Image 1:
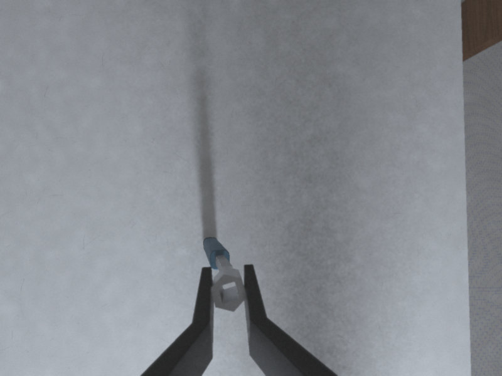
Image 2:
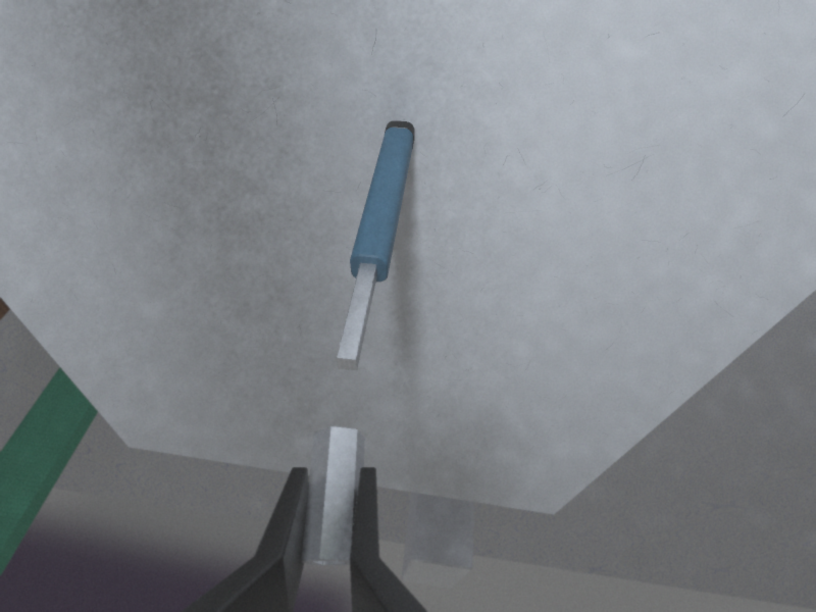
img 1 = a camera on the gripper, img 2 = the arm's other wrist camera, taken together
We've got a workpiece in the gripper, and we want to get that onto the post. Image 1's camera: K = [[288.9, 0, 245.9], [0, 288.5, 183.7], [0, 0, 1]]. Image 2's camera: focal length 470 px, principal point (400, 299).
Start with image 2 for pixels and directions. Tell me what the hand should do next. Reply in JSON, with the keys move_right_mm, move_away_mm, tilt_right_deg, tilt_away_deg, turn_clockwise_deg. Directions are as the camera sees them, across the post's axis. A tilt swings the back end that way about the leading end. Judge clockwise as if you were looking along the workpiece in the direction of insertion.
{"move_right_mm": -2.7, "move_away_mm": -0.2, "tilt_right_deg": -8, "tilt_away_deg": -4, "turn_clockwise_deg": 13}
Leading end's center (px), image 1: (228, 280)
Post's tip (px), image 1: (227, 272)
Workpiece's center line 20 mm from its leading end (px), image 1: (228, 287)
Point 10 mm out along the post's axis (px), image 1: (229, 275)
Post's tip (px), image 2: (346, 364)
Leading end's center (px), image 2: (340, 434)
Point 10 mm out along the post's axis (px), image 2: (340, 391)
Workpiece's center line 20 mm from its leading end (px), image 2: (334, 509)
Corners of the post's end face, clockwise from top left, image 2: (335, 357), (355, 359), (357, 370), (337, 368)
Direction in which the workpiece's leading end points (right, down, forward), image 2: [0.00, -0.82, 0.58]
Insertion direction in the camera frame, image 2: [0.12, -0.75, 0.65]
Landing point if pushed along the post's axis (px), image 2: (354, 366)
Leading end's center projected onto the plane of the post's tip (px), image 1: (223, 271)
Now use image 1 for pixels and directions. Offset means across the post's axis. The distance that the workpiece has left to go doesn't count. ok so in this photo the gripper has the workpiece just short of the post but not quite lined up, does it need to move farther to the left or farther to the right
farther to the right
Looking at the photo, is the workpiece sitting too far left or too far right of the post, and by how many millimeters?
Too far left, 2.6 mm
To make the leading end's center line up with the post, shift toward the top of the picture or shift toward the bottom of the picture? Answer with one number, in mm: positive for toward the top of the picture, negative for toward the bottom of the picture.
-0.6
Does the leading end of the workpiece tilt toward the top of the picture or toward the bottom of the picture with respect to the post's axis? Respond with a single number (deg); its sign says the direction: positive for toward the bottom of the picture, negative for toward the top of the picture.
5.3
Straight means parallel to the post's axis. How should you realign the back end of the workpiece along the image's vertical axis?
Tilt it down
